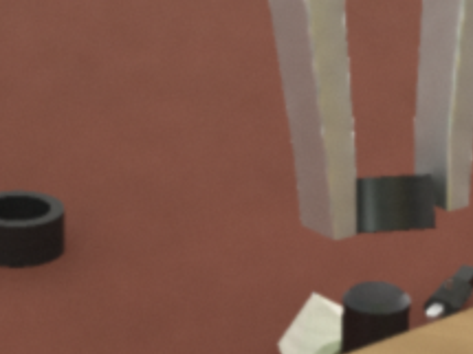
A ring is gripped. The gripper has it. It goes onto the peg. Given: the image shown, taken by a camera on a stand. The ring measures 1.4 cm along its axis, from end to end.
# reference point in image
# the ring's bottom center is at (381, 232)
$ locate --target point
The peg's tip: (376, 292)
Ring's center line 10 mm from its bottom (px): (378, 193)
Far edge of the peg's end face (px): (377, 281)
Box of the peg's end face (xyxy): [350, 281, 402, 303]
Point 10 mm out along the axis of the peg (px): (378, 256)
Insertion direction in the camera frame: [-0.08, 0.89, 0.44]
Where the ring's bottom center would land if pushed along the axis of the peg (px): (378, 282)
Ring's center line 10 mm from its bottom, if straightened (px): (382, 196)
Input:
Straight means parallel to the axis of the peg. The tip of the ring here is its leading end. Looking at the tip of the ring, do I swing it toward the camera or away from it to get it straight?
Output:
Away
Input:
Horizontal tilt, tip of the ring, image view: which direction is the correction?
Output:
Left
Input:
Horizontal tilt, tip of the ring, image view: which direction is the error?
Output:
Right
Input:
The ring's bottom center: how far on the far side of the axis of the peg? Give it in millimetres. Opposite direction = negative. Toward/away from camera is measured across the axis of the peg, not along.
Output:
6.1
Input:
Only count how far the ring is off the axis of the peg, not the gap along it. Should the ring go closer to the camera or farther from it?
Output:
Closer
